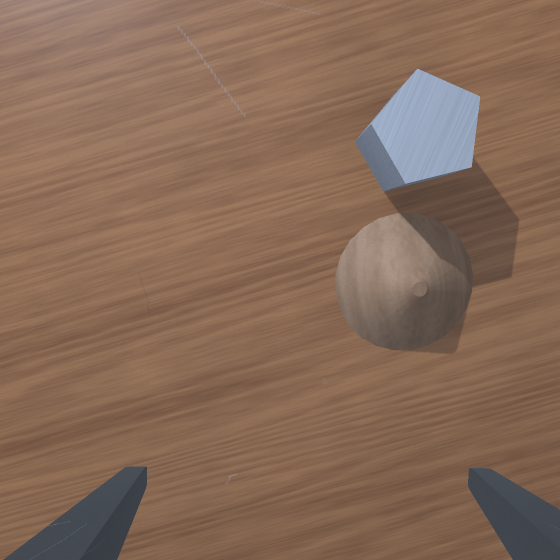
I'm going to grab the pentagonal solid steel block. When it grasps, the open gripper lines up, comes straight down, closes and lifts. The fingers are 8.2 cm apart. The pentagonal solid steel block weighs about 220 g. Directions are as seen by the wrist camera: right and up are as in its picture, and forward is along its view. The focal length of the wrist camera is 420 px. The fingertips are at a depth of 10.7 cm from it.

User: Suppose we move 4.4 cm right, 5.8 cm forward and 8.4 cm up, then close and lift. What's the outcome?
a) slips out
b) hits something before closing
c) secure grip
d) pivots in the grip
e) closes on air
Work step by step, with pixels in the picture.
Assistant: Open fingertips: (306, 191) and (513, 194)
Their height above the table: 1.0 cm
Way in: clear.
The fingers overlap it by 1.9 cm from their tips.
They meet a corner or a slope.
That's too steep for friction to hold.
Answer: a
